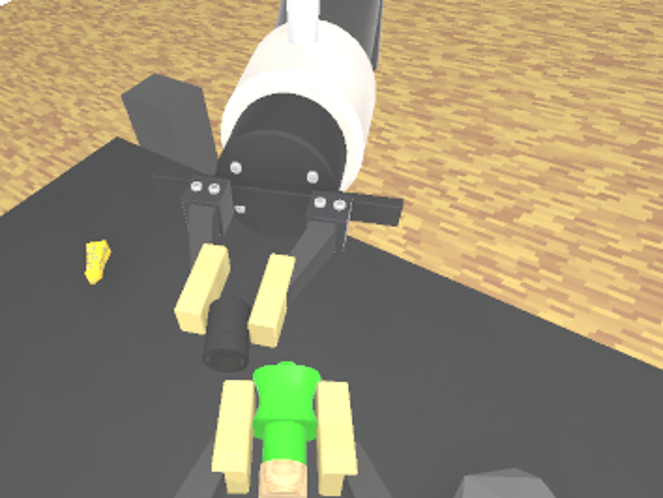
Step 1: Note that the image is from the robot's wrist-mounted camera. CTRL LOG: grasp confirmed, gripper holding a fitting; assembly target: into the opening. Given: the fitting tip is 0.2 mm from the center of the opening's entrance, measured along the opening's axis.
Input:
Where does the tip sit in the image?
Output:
[287, 366]

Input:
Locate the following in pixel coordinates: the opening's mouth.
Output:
[225, 361]

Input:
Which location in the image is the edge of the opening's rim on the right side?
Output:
[243, 362]

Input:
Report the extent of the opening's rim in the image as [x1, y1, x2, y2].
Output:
[207, 351, 243, 370]

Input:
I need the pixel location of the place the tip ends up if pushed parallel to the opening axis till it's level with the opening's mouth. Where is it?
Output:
[287, 365]
